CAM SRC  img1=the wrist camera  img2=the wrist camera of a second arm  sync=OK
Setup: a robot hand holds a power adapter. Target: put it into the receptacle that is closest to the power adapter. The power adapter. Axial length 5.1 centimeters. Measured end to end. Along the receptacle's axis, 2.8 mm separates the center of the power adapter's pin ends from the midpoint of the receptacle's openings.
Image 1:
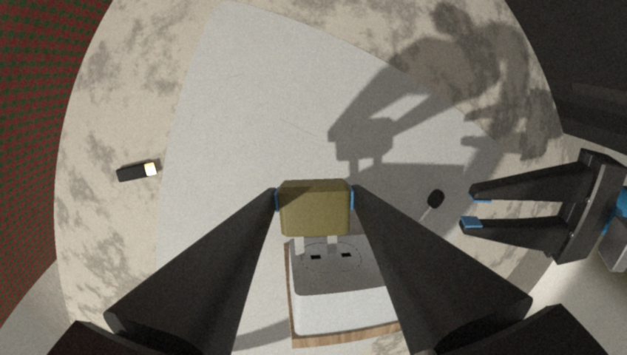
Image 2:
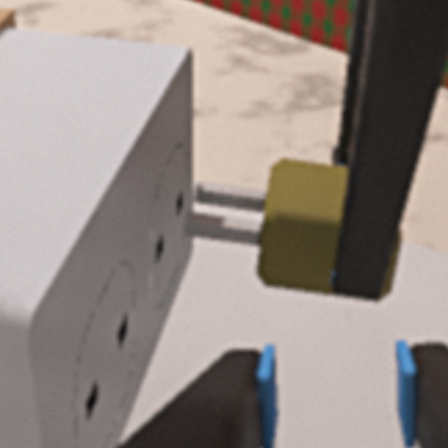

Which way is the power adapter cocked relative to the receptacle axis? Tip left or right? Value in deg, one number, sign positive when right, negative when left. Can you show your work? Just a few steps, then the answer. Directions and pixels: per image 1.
Tip at (316, 253)
50 mm back along its center line: (313, 184)
If it were straight, that would be at (320, 186)
The difference has a component of 7.1 px left
At about 1.65 px/mm, that's 7.1 / 1.65 = 4.3 mm
Its rear end leans asin(4.3 / 50) = 5° that way, so its tip points right
Answer: 5
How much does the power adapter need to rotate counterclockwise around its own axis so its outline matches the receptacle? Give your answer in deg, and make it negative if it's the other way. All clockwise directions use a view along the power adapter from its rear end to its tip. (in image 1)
8
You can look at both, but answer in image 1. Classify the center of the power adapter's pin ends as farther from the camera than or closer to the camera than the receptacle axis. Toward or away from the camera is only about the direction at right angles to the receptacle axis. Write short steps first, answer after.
Image 1: tip at (316, 253), receptacle at (331, 256)
Image 2: tip at (190, 206), receptacle at (170, 225)
Let g be the gap along the axis, d the offset away from image 1's camera, and s the offset to the right in image 1
s ≈ -10.6 mm
In image 1 it looks 0.6 mm out along the axis: 0.78 g + 0.62 d + 0.03 s = 0.6
In image 2 it looks -5.1 mm across the axis (down is positive): 0.96 d + 0.29 s = -5.1
Solving: g = 2.9 mm, d = -2.1 mm
Answer: closer
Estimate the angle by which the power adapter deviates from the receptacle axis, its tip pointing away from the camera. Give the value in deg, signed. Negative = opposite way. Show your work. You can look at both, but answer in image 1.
If it were straight, the power adapter would be seen about 52° from end-on
It's seen about 56° from end-on
Its rear end leans 56 - 52 = 4° farther from the camera, so its tip points closer to the camera
Answer: -4
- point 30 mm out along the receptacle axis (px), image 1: (335, 219)
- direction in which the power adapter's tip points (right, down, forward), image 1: [0.03, 0.96, 0.26]
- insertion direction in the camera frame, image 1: [-0.05, 0.94, 0.33]
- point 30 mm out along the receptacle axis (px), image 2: (293, 238)
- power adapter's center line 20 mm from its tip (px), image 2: (269, 218)
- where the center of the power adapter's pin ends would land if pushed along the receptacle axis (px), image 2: (179, 205)
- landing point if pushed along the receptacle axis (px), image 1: (315, 256)
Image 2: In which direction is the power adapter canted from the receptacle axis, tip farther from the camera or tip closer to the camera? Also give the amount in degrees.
6 deg closer
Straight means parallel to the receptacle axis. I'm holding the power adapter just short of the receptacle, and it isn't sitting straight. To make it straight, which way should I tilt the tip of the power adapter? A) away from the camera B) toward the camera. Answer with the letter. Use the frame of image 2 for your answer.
A
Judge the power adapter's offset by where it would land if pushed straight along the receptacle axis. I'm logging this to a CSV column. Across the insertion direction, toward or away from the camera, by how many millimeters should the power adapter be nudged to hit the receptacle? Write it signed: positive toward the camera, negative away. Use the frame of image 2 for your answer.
9.6
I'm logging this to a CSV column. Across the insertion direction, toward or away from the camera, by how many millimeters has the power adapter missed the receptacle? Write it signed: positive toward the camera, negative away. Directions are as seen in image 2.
-9.6
